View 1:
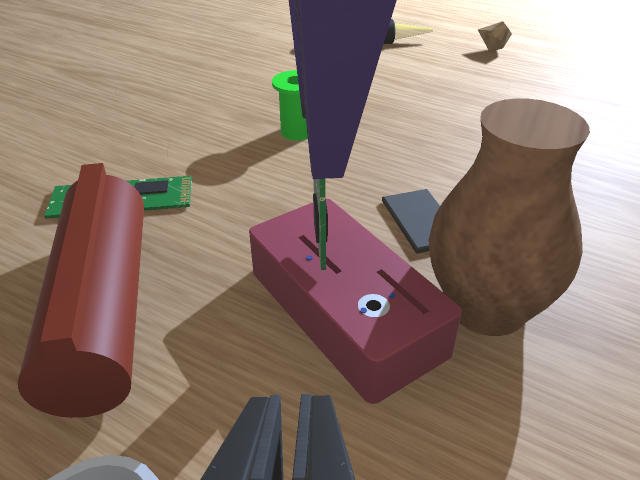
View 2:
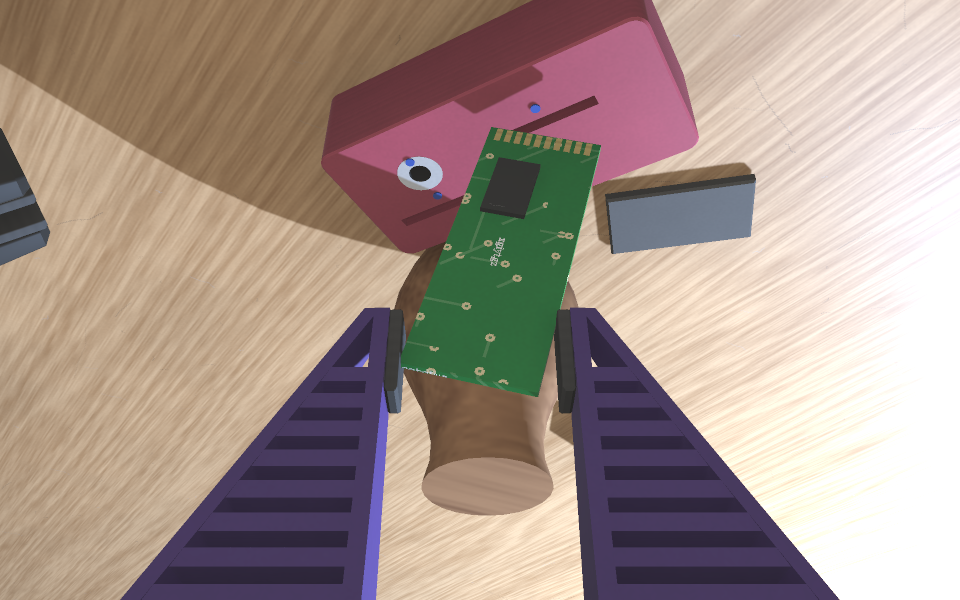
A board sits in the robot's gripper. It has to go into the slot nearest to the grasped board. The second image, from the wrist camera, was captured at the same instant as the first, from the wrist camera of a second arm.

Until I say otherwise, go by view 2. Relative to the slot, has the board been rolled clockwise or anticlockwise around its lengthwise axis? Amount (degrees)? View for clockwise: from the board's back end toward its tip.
29° clockwise
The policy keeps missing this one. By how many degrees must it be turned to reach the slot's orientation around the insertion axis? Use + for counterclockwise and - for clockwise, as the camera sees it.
29°
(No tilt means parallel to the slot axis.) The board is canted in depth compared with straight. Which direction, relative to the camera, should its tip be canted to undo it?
Toward the camera
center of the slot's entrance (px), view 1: [319, 253]
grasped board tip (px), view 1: [320, 242]
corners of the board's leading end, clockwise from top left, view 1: [314, 216], [319, 216], [325, 270], [321, 270]
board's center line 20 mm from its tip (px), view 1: [319, 204]
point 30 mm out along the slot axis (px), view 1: [319, 179]
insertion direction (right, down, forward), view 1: [0.00, 0.77, 0.64]
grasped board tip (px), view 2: [545, 138]
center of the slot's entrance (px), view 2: [543, 121]
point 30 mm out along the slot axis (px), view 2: [551, 230]
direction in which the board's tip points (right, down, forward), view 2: [0.25, -0.74, 0.62]
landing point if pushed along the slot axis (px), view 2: [544, 122]
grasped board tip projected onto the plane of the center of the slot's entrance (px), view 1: [320, 253]
